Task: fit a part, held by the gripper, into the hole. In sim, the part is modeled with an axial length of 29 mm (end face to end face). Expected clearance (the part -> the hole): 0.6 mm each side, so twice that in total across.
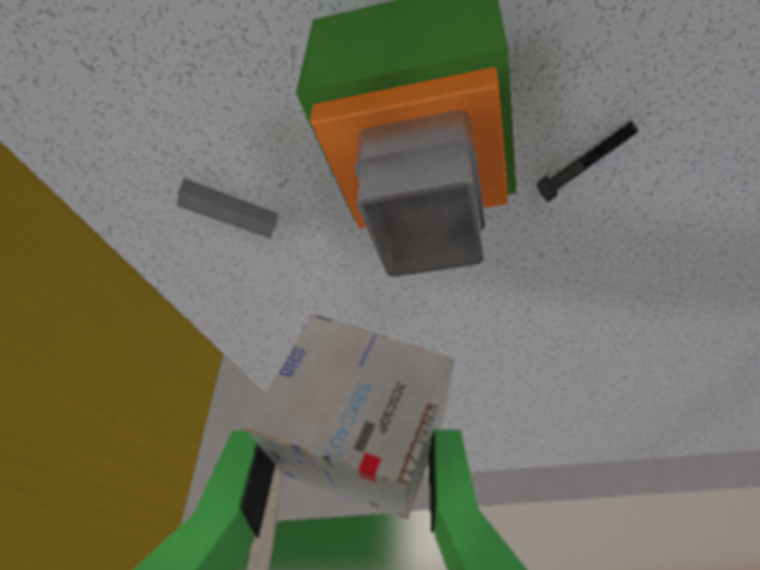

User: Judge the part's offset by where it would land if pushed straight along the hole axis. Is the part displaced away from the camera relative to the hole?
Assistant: No
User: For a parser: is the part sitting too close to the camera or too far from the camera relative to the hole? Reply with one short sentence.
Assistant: It is too close to the camera.
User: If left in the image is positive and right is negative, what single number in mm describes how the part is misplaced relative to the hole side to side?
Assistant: +11 mm
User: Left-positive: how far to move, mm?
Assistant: -11 mm
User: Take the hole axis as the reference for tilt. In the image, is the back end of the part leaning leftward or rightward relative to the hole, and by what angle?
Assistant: Leftward, 20°
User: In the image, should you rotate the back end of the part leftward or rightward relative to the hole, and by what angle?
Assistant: Rightward, 20°
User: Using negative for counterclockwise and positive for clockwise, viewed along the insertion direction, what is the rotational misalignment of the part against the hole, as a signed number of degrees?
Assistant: +15°
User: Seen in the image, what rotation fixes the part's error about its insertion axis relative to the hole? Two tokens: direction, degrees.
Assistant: anticlockwise 15
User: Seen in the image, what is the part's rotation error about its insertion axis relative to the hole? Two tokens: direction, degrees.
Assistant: clockwise 15
